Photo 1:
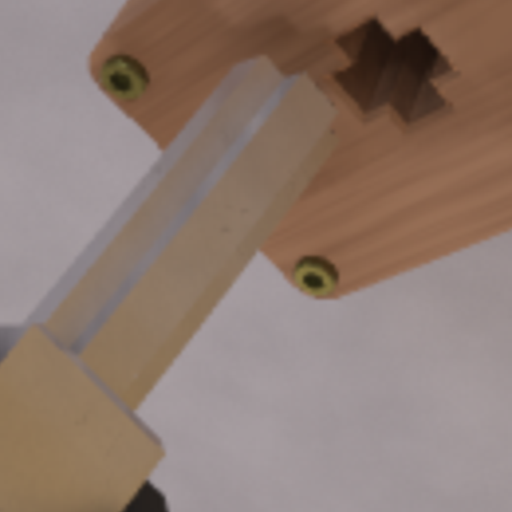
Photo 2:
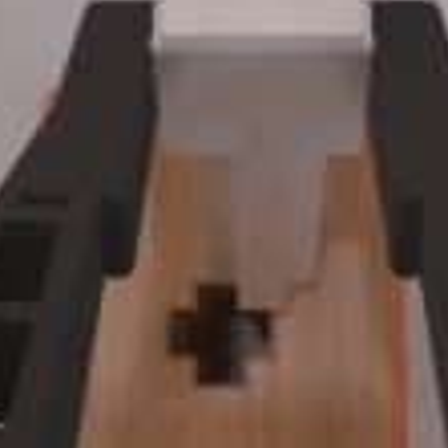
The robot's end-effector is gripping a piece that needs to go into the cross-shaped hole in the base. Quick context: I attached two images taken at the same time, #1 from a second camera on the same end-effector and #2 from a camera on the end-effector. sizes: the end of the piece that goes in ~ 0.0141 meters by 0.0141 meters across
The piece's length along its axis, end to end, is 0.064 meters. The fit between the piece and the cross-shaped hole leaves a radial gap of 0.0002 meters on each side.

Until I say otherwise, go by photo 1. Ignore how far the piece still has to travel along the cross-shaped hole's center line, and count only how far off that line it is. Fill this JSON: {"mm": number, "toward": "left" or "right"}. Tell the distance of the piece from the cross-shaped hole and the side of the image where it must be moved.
{"mm": 10.0, "toward": "right"}

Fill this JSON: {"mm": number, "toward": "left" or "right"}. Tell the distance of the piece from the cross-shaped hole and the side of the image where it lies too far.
{"mm": 10.0, "toward": "left"}

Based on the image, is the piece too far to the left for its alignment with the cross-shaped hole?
Yes

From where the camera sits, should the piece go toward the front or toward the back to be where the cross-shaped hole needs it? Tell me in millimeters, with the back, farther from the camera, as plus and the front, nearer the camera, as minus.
-4.7 mm

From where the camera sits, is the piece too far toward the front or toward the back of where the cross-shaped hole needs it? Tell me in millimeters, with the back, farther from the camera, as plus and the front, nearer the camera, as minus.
+4.7 mm

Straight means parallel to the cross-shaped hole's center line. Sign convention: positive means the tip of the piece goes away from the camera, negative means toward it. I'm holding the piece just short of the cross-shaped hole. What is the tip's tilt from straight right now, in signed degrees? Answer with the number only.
-16.4

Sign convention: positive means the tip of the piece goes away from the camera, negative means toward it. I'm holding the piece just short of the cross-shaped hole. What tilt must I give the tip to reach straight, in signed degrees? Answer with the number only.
16.4

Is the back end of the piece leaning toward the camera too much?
No

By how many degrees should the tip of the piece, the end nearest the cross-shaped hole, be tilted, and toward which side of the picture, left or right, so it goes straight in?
11.0° to the left
